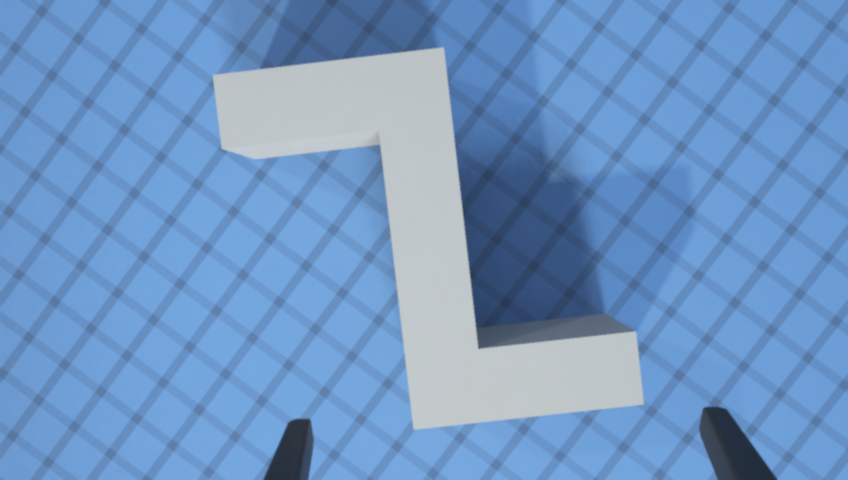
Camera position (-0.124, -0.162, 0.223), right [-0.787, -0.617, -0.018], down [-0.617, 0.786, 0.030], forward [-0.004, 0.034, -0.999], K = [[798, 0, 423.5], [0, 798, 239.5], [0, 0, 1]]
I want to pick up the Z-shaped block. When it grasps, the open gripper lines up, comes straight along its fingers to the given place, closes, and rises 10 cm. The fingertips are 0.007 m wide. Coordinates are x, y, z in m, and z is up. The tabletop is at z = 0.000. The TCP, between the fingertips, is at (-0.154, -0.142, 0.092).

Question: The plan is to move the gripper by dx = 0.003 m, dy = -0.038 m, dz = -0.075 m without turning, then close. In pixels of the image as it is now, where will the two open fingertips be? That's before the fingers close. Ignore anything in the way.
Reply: (439, 230) and (689, 222)

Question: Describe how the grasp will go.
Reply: A finger hits the Z-shaped block on the way in.
